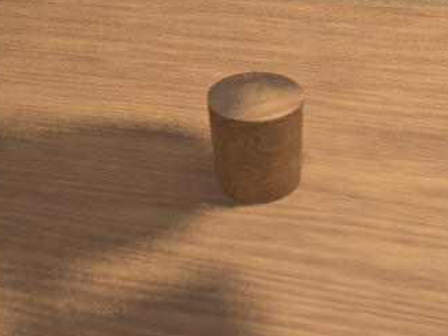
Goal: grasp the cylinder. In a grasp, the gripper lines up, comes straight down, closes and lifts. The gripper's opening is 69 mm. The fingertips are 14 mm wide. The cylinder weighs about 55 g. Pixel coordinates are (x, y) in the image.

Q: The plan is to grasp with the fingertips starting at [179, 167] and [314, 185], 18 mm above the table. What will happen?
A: It slips out of the fingers as they lift.
